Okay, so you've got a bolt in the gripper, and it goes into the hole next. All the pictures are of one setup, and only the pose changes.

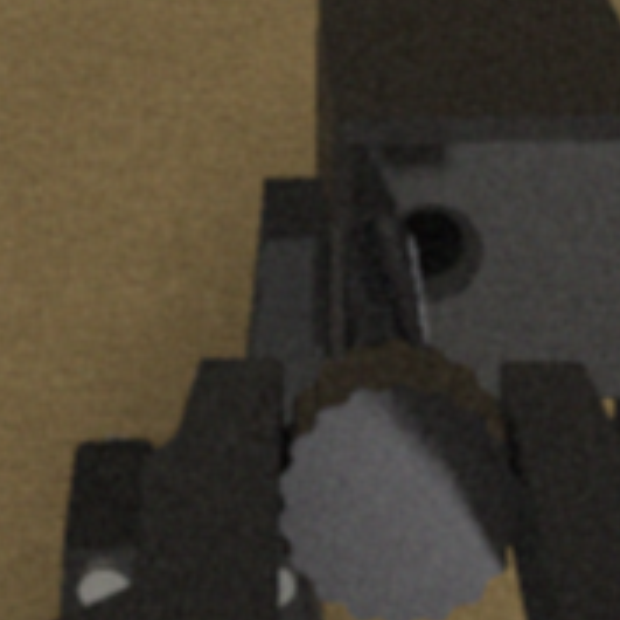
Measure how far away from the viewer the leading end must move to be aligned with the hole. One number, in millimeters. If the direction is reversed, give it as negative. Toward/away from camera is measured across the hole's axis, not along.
3.5
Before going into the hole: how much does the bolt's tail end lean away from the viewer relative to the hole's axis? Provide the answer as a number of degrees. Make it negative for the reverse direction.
-8
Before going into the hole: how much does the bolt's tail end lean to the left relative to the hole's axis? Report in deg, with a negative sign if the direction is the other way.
1
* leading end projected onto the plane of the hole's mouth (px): (373, 224)
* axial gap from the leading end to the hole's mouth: 3.6 mm

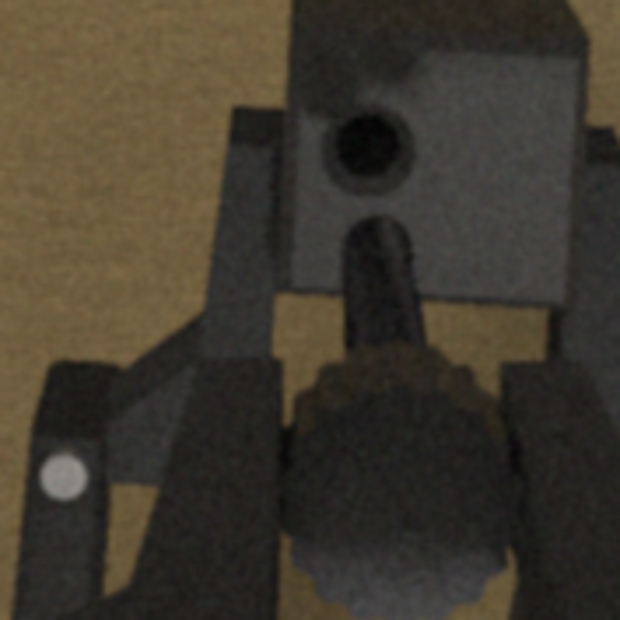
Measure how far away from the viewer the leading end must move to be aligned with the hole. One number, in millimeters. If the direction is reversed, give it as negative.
0.0
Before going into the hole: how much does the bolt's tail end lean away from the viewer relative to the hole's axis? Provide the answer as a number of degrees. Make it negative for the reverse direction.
0
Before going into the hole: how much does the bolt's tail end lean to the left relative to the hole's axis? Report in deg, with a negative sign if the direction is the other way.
0
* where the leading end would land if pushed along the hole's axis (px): (368, 151)
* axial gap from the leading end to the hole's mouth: 21.2 mm

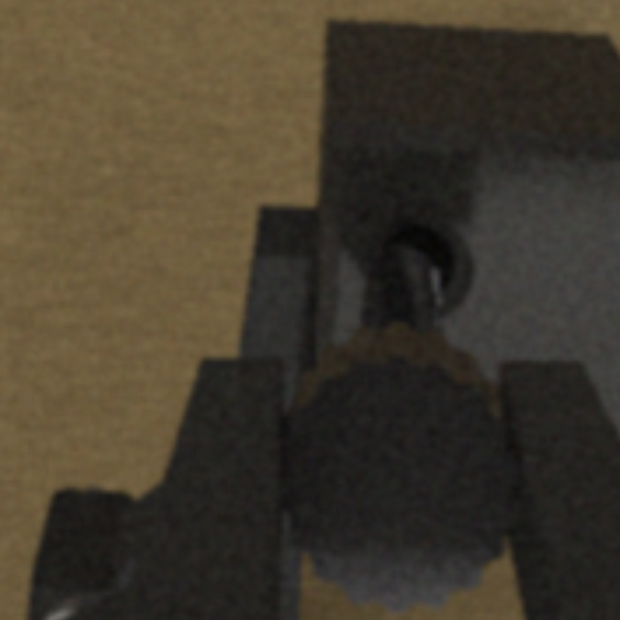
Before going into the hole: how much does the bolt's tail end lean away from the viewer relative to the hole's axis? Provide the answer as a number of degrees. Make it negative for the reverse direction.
-7
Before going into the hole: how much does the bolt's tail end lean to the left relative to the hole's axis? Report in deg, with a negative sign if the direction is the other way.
3
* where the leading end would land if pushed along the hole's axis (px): (399, 269)
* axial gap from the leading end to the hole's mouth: 2.1 mm

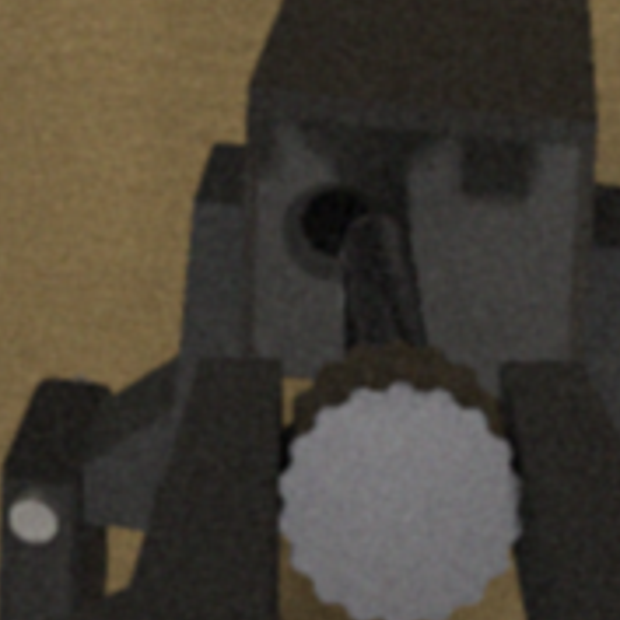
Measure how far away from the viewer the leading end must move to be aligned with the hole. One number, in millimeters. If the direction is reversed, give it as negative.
0.9
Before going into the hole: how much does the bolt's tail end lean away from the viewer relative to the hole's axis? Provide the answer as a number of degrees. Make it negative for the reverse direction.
-10
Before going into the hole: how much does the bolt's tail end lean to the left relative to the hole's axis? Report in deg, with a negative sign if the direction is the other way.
-6
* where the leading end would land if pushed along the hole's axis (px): (379, 235)
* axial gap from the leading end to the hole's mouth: 2.0 mm

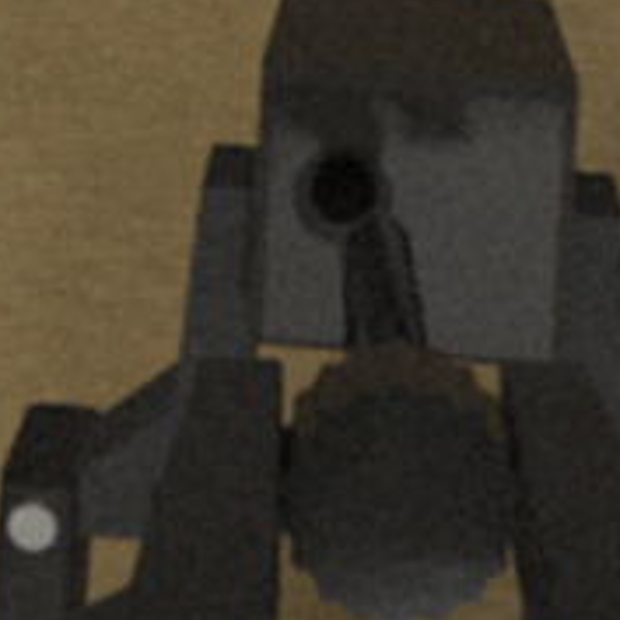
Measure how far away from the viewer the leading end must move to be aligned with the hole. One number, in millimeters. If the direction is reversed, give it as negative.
1.5
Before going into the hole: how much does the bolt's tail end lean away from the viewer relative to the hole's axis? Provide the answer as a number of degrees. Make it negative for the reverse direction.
0
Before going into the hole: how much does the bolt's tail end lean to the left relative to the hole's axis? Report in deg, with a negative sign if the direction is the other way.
-3
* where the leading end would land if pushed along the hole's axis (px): (379, 183)
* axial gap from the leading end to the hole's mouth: 13.8 mm

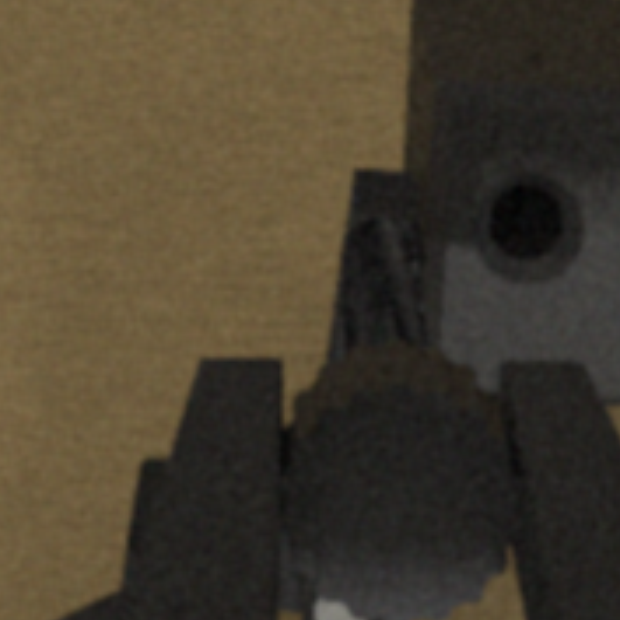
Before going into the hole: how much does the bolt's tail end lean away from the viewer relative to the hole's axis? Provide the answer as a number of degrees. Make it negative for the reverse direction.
0
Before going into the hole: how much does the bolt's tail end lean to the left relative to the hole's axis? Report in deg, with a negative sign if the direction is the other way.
0
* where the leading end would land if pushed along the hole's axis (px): (377, 247)
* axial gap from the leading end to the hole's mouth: 0.2 mm

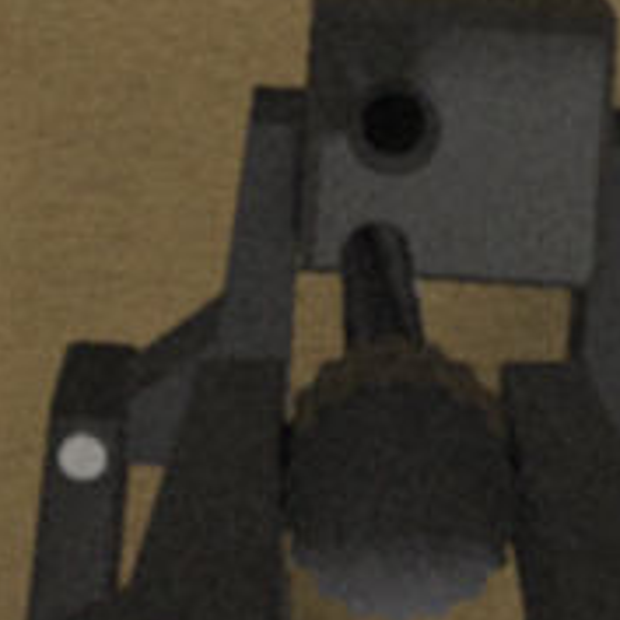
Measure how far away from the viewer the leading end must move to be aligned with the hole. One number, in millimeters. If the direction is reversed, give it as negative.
-2.8
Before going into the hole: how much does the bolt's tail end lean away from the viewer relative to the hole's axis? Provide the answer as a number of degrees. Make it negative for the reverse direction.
-1
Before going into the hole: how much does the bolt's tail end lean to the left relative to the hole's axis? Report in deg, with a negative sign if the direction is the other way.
0
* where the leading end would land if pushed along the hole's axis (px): (367, 162)
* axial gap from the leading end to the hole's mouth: 19.8 mm

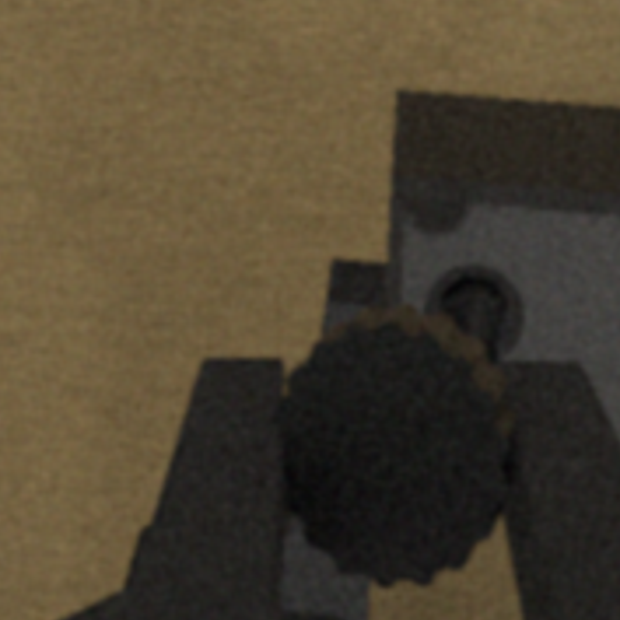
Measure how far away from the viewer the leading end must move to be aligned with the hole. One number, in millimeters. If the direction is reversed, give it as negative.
5.4
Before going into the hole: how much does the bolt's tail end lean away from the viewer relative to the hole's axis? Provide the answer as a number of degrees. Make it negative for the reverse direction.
-11
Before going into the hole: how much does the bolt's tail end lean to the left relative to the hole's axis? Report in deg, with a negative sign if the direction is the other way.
10
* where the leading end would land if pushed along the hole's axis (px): (470, 254)
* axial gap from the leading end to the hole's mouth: 15.6 mm
